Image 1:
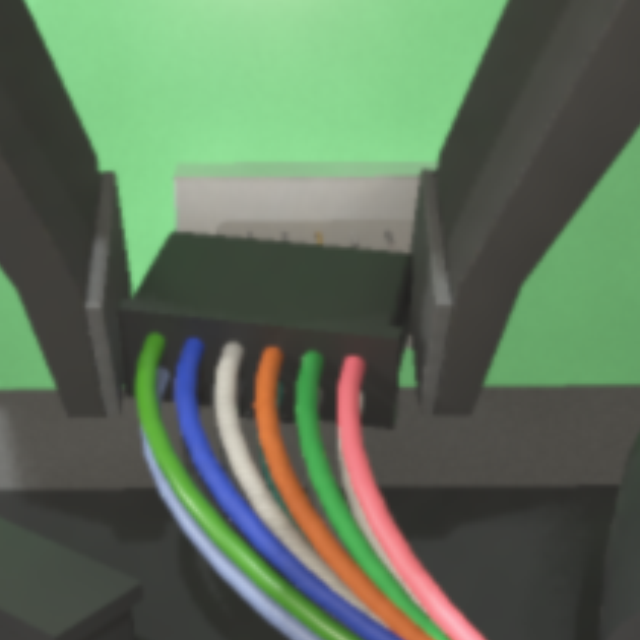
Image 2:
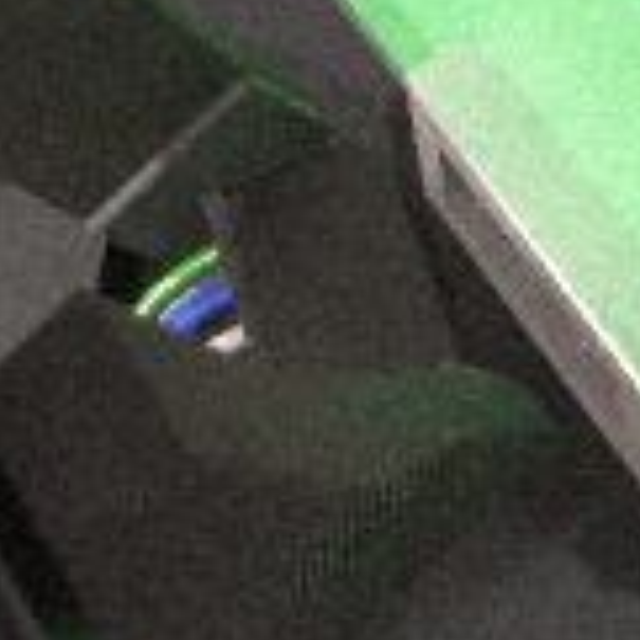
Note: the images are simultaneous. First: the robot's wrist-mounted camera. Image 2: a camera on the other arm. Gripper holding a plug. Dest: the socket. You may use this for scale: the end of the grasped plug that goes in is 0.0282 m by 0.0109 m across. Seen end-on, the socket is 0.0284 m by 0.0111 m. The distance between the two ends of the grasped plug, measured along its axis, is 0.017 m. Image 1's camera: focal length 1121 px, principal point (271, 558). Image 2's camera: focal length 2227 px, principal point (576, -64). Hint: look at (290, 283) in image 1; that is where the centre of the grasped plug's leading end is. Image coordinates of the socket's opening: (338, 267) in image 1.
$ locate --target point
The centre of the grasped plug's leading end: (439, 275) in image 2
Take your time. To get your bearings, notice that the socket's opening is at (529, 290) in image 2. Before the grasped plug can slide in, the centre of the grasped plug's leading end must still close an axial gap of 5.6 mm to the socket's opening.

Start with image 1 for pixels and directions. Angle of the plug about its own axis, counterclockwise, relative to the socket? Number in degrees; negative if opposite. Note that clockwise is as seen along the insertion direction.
0
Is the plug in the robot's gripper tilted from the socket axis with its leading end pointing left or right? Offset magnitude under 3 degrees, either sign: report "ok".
Right
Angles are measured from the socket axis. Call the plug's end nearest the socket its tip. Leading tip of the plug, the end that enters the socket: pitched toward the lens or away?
Toward the lens
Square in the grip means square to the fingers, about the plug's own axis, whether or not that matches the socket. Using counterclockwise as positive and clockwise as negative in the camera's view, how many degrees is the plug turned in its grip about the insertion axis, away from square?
+2°
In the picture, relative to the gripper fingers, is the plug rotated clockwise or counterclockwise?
It's rotated counterclockwise.
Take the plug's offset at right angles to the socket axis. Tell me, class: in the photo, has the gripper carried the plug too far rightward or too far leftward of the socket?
It has carried it too far leftward.
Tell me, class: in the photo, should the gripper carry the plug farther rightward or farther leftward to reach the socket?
It should carry it farther rightward.
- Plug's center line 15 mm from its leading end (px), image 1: (258, 359)
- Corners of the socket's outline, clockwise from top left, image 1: (216, 220), (462, 219), (454, 312), (219, 313)
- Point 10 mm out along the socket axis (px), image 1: (343, 295)
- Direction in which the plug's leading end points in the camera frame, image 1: [0.23, -0.70, 0.67]
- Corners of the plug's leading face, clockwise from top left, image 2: (370, 119), (408, 166), (511, 435), (475, 397)
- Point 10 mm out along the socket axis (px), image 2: (432, 351)
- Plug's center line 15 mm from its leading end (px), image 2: (287, 348)
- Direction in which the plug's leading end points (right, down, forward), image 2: [0.90, -0.43, -0.02]
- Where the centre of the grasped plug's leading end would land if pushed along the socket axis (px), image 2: (492, 241)
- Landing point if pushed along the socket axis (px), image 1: (289, 267)
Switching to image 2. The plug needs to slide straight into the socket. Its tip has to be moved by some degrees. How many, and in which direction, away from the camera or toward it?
19 degrees, away from the camera.
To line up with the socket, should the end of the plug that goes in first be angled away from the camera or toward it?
away
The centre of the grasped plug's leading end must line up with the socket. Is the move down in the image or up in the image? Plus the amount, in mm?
Down, 5.2 mm
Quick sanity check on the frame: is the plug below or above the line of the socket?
Above
